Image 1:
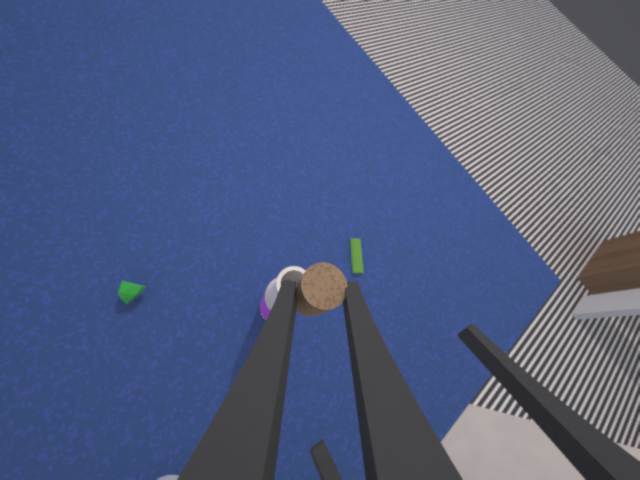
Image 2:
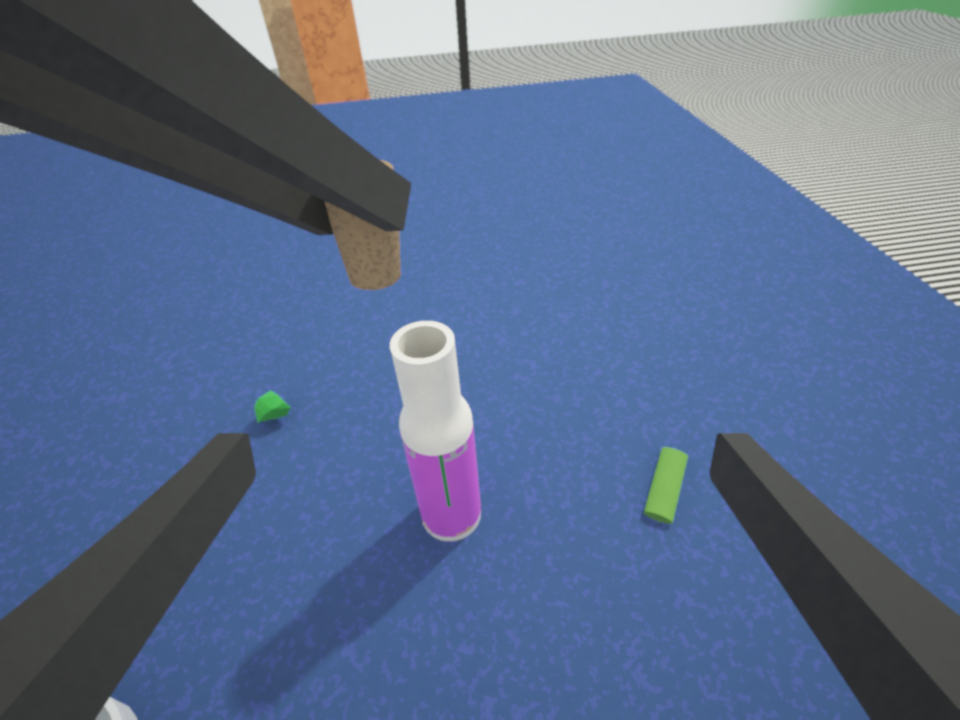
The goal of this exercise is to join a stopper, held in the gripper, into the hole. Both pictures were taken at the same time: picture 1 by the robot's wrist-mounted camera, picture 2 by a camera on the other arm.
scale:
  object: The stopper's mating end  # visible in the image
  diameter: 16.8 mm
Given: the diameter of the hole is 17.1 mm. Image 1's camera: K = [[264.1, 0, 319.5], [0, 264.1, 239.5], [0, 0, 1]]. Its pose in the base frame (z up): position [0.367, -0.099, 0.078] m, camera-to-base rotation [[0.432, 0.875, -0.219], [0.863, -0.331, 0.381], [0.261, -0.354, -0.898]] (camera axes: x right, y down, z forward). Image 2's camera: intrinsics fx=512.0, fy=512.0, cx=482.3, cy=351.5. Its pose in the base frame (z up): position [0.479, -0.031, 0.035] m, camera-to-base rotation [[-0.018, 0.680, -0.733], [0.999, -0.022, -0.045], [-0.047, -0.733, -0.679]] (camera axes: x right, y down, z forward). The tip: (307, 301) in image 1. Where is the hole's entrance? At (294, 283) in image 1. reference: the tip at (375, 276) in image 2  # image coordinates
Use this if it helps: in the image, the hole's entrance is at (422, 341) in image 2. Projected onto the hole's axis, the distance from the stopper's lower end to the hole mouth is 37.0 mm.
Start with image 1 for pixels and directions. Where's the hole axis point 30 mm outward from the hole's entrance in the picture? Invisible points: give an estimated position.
(304, 271)
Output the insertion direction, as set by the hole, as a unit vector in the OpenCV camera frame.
[-0.26, 0.35, 0.90]
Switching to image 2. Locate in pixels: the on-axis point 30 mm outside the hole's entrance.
(409, 267)
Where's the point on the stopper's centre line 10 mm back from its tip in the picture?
(369, 243)
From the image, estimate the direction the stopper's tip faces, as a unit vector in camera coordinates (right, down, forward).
[0.03, 0.77, 0.64]
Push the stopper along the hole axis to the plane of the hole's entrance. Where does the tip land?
(396, 371)
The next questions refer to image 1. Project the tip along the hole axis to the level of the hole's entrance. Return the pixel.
(294, 310)
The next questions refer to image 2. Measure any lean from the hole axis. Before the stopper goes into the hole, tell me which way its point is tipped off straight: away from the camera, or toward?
Toward
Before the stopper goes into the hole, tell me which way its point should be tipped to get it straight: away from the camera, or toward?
Away
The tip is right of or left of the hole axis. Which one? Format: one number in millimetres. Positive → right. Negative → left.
-10.1
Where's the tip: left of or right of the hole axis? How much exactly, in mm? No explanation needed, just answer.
10.1 mm left
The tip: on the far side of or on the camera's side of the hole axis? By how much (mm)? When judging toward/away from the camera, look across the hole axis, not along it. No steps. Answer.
12.2 mm to the camera's side
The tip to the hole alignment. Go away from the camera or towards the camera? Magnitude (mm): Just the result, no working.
12.2 mm away
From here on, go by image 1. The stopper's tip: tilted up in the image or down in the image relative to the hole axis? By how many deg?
3° down
